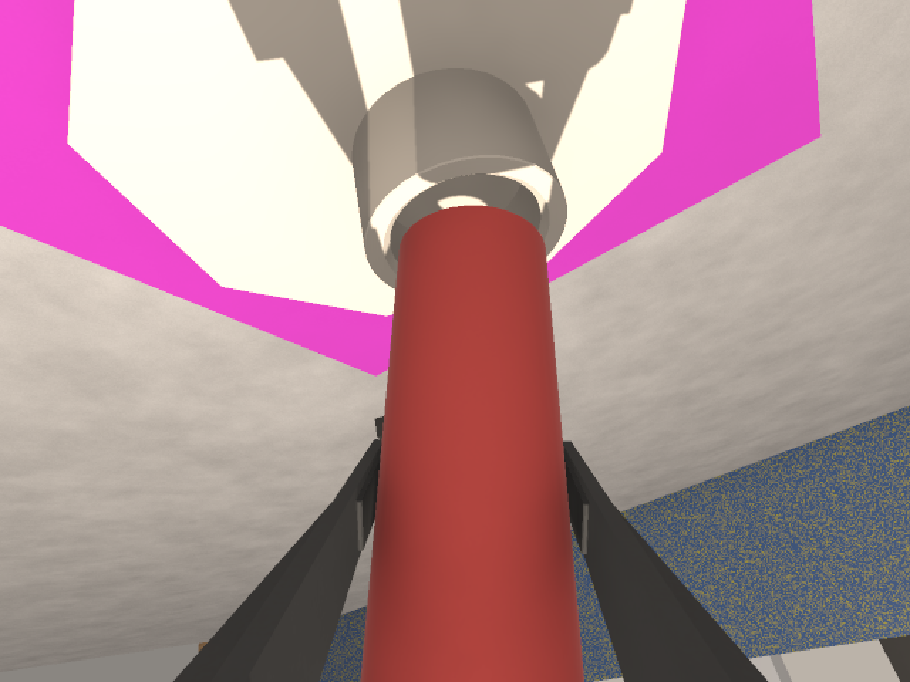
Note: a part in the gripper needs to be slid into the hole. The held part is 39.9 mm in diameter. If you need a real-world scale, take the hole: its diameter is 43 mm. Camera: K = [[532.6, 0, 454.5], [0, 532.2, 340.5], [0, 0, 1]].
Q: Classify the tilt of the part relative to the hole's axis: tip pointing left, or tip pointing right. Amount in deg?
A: right, 11.8 deg

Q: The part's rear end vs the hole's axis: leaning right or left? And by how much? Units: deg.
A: left, 11.8 deg
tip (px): (472, 258)
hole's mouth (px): (467, 239)
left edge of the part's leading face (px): (401, 266)
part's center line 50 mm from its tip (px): (472, 432)
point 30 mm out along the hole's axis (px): (492, 329)
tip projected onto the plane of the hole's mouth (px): (467, 239)
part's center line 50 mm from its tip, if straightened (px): (518, 427)
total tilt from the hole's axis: 12.0 deg
